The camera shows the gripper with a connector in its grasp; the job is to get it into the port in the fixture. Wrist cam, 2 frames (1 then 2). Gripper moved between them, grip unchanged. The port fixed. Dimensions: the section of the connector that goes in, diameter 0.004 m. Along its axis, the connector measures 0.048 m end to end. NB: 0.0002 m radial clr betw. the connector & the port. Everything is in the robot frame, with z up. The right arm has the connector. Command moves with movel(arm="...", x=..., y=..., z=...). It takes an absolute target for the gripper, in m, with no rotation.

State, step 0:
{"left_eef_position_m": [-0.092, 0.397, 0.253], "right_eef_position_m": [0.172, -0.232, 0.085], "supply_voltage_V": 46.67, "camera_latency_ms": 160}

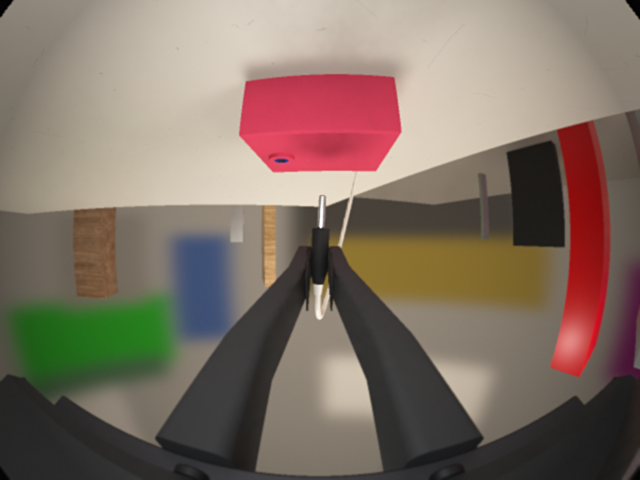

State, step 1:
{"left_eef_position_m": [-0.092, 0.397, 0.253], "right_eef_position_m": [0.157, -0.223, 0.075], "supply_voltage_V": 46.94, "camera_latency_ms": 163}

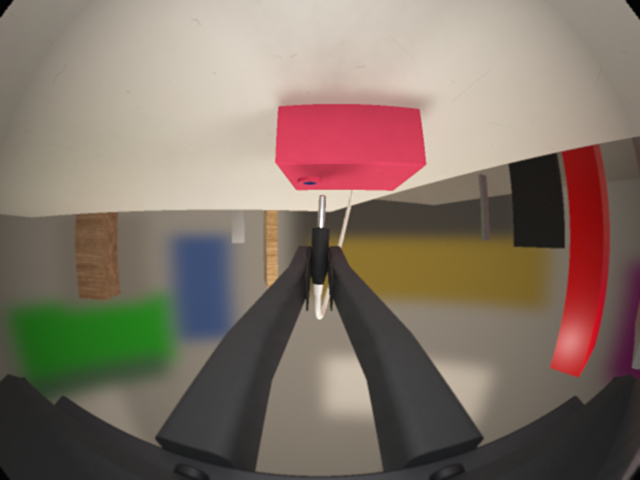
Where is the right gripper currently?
[0.157, -0.223, 0.075]
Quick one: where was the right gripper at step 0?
[0.172, -0.232, 0.085]
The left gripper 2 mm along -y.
movel(arm="left", x=-0.092, y=0.395, z=0.253)
